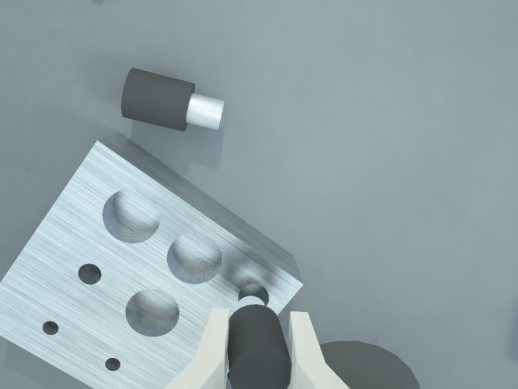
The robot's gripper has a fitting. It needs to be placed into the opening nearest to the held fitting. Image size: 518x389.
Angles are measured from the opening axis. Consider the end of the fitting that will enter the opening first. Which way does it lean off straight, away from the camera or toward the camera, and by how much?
Toward the camera, 2°
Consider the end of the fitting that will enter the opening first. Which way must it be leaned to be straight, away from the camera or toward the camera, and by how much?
Away from the camera, 2°
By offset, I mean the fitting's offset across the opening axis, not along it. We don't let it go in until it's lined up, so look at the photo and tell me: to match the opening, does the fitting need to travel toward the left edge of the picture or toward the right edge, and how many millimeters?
Toward the right edge, 1.8 mm
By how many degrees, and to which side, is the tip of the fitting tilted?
3° to the left
